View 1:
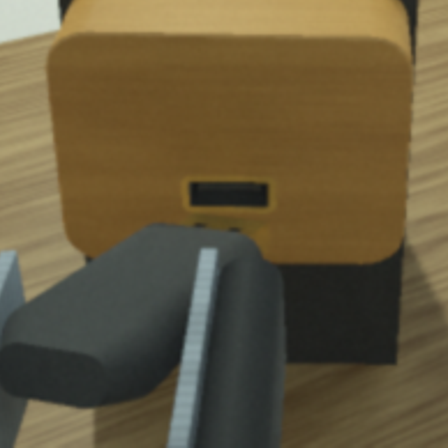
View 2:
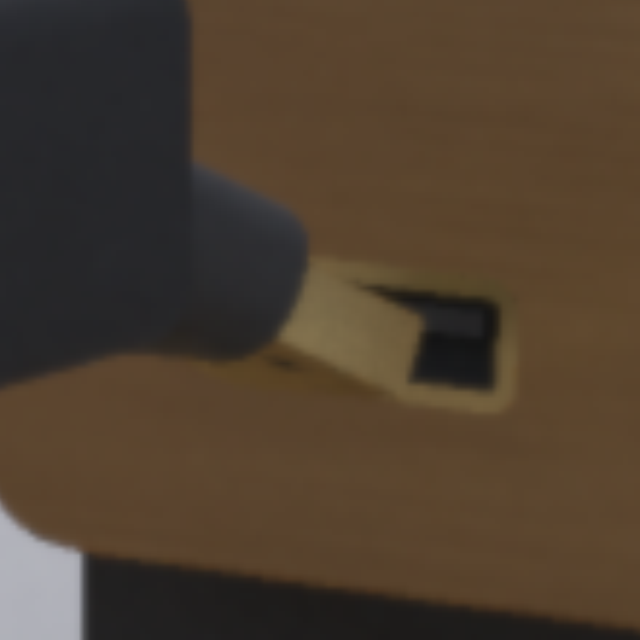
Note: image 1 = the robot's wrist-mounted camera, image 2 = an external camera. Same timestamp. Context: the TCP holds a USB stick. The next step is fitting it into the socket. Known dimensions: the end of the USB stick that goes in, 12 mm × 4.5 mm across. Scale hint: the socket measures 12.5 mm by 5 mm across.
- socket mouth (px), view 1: (229, 194)
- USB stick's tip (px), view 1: (230, 232)
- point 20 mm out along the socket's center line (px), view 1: (215, 291)
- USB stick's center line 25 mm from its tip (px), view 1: (158, 289)
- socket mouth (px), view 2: (394, 334)
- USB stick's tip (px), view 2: (331, 353)
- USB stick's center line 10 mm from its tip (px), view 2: (203, 292)
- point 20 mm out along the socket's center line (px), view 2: (202, 393)
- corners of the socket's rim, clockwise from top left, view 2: (293, 275), (500, 299), (497, 394), (290, 368)
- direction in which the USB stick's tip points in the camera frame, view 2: [0.58, 0.37, 0.72]
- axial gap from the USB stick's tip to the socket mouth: 8.8 mm
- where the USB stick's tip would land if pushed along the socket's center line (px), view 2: (413, 328)
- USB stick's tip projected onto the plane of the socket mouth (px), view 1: (236, 192)
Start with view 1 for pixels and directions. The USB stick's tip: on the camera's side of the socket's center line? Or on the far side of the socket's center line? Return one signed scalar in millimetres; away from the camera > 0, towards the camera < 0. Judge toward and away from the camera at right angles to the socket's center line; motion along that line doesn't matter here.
-0.6
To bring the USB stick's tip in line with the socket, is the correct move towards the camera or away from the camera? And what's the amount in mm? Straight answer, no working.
0.6 mm away
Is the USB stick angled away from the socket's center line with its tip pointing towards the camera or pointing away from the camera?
away
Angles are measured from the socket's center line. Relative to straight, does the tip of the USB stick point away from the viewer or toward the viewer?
away
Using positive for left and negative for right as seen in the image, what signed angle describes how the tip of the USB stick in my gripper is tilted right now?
-18°
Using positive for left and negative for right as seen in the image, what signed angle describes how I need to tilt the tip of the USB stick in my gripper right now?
18°
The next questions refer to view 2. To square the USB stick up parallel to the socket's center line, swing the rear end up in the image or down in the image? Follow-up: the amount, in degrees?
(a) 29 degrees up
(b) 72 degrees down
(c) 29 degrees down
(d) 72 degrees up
c
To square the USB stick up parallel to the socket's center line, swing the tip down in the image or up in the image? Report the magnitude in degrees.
29 degrees up
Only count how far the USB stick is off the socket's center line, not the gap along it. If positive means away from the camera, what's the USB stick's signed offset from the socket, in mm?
-1.2 mm
